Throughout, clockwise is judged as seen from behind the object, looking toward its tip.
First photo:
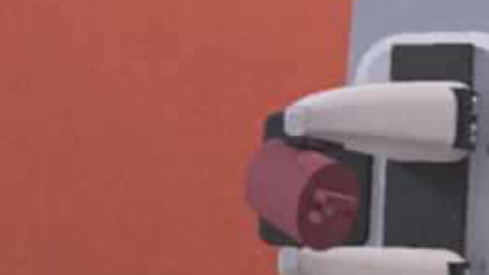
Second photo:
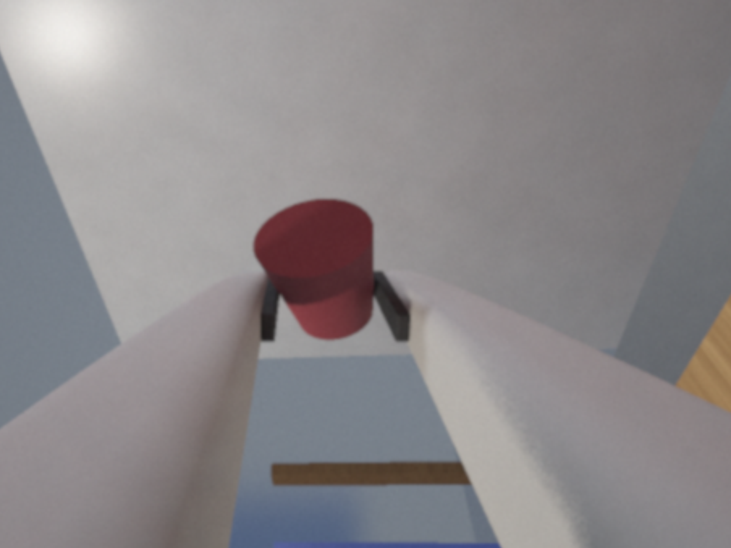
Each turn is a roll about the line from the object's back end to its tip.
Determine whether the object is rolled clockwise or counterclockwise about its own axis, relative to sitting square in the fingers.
Counterclockwise

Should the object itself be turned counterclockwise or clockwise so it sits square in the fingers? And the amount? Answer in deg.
Clockwise, 11 deg
